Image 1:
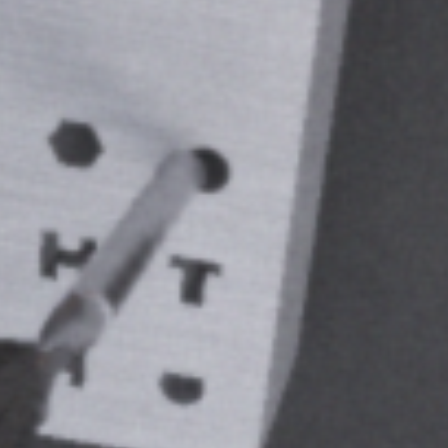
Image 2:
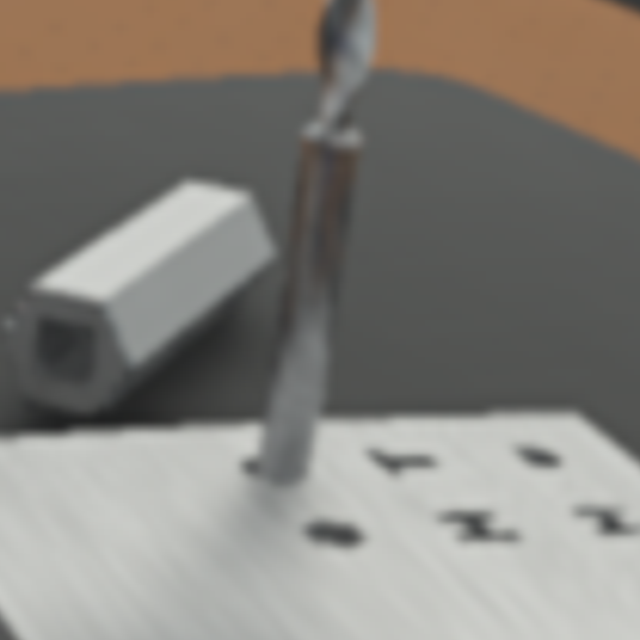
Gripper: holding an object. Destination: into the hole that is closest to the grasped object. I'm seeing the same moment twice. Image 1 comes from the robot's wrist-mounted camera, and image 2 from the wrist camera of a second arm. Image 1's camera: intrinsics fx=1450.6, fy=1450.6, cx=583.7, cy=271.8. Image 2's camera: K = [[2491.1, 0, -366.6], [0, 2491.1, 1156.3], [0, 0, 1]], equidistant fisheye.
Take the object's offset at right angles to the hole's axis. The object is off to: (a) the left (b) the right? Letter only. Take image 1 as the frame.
a
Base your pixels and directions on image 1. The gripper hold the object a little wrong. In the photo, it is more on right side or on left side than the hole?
Left side
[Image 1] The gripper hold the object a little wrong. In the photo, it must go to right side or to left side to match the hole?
Right side
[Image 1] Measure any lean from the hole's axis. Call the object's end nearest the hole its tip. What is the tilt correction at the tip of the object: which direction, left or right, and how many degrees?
Left, 2°
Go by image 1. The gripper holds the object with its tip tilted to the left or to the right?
The tip is tilted to the right.
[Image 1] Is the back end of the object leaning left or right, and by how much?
Left, 2°
